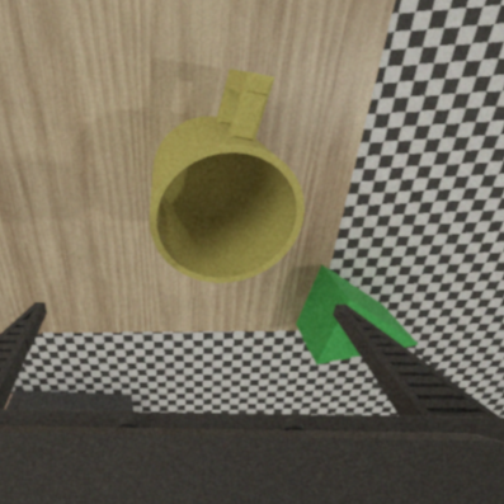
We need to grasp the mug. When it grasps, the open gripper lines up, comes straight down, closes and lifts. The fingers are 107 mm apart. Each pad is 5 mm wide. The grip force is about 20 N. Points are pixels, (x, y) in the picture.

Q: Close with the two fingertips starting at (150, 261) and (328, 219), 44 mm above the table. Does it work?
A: No
